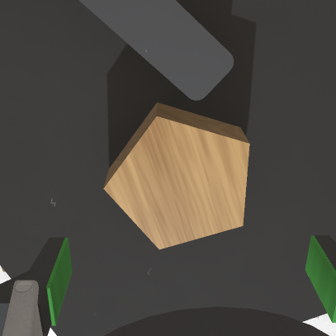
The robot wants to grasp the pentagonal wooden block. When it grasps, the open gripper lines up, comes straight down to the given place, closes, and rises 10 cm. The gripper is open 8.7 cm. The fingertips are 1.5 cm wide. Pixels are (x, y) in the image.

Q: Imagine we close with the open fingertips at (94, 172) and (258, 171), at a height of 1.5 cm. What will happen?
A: It's held firmly, and lifts cleanly.
